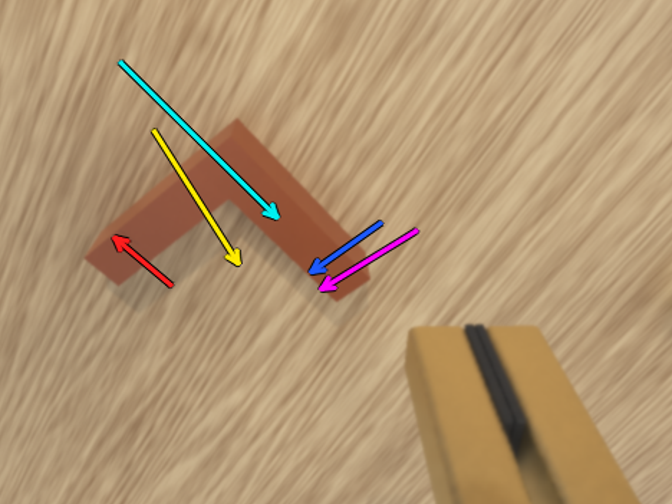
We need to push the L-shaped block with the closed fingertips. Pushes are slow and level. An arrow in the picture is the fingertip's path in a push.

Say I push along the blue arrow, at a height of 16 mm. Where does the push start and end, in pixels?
From [380, 223] to [311, 271]

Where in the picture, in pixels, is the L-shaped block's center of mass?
[233, 214]

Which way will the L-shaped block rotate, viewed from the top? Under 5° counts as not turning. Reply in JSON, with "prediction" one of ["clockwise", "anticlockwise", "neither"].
{"prediction": "clockwise"}
